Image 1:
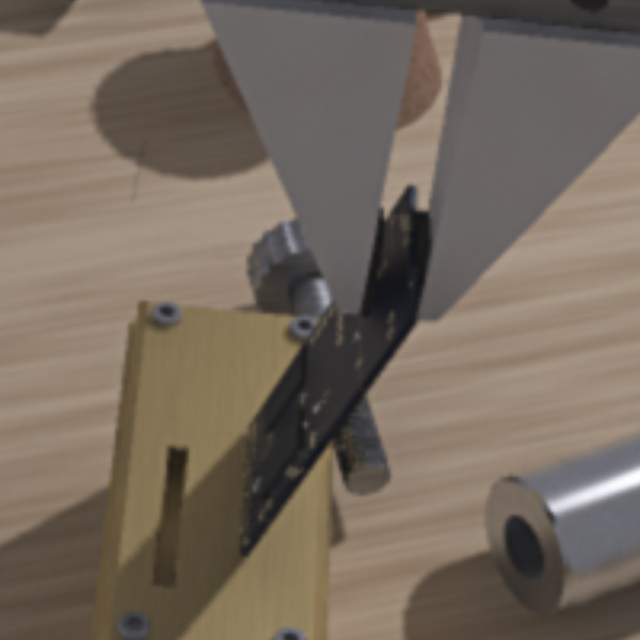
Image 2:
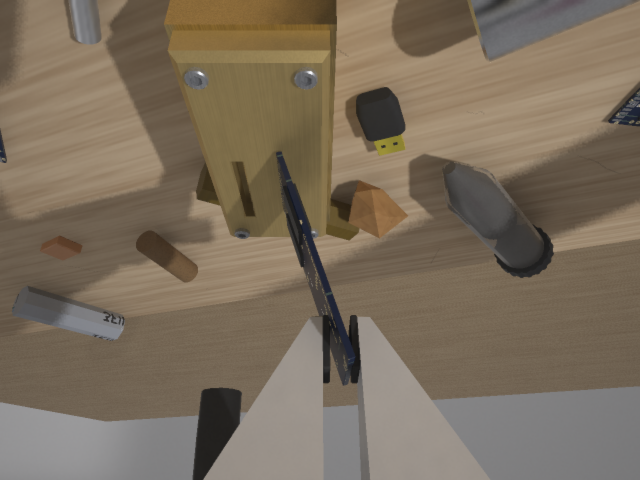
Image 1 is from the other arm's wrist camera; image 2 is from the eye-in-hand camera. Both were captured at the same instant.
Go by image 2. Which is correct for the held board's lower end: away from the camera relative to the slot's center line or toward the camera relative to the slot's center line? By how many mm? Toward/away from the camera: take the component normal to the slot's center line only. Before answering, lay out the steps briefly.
Image 2: tip at (282, 181), slot at (244, 192)
Image 1: tip at (247, 491), slot at (171, 514)
Let g be the gap along the axis, d the offset away from image 2's camera, and s the offset to the right in image 2
s ≈ 11.4 mm
In image 2 it looks -4.6 mm out along the axis: 0.82 g + 0.57 d - 0.03 s = -4.6
In image 1 it looks 5.3 mm out along the axis: 0.64 g - 0.76 d - 0.11 s = 5.3
Solving: g = 0.5 mm, d = -8.2 mm
=> 8.2 mm toward

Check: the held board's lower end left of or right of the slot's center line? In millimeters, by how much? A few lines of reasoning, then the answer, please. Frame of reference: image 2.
Tip at (282, 181), slot at (244, 192)
Gap along the axis ≈ 0.5 mm
Pushed straight in, it lands at (282, 180)
Its miss has a component of 36.8 px right
Scale that way ≈ 3.23 px/mm
Offset = 36.8 / 3.23 = 11.4 mm
=> 11.4 mm right

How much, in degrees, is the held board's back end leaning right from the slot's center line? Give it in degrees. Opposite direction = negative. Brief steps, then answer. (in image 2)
Tip at (282, 181)
50 mm back along its center line: (334, 333)
If it were straight, that would be at (273, 341)
The difference has a component of 59.7 px right
At about 3.91 px/mm, that's 59.7 / 3.91 = 15.3 mm
Its back end leans asin(15.3 / 50) = 18° that way, so its tip points left
=> 18
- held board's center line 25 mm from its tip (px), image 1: (310, 400)
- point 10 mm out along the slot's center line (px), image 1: (175, 475)
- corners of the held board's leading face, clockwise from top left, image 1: (247, 427), (256, 430), (247, 558), (238, 555)
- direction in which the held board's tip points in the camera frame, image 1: [-0.37, 0.52, 0.77]
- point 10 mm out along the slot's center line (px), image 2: (241, 219)
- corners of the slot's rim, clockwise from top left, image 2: (231, 162), (242, 162), (255, 217), (245, 217)
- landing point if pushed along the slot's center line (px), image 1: (247, 492)
